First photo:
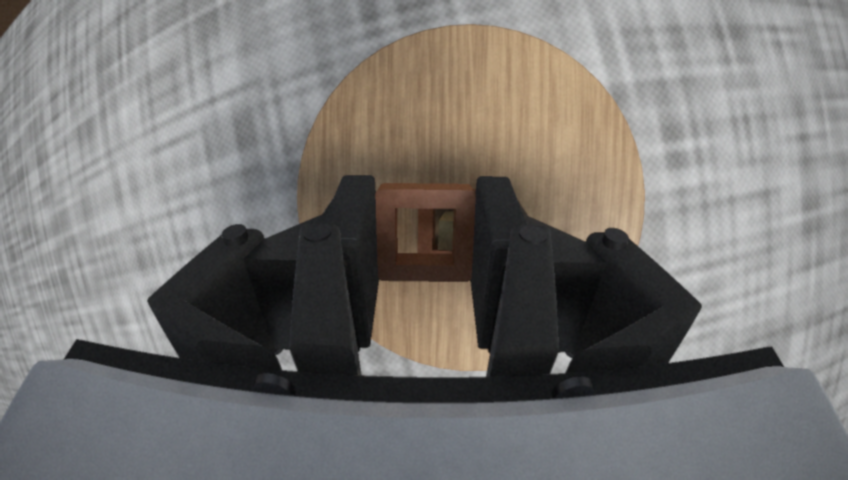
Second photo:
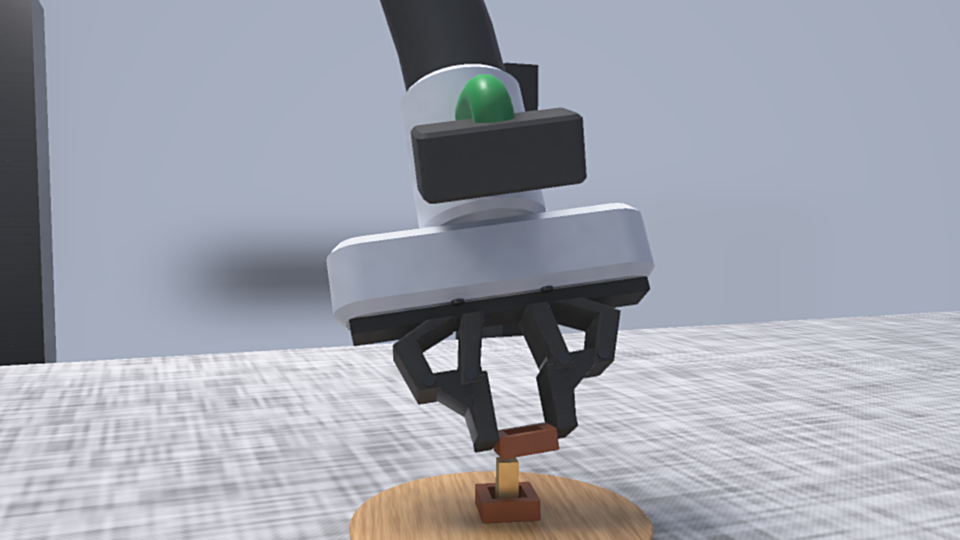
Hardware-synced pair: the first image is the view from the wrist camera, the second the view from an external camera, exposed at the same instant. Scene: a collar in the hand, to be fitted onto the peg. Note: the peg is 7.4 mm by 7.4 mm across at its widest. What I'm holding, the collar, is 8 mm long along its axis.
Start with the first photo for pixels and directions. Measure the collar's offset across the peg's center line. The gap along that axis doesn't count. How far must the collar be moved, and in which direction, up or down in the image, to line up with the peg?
2.6 mm down
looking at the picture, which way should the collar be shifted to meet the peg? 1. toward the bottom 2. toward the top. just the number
1
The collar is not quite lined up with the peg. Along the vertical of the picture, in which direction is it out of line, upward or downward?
Upward
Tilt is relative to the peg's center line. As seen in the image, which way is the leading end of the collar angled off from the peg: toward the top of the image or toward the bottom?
top
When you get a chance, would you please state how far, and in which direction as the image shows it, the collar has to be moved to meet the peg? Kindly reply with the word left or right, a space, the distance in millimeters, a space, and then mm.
right 6.4 mm
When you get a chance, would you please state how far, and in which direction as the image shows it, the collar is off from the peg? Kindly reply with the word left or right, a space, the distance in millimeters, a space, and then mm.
left 6.4 mm
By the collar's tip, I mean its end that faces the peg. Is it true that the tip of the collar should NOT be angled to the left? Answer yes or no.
yes
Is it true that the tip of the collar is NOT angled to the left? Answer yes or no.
no
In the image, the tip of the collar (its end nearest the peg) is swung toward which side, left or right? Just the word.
left
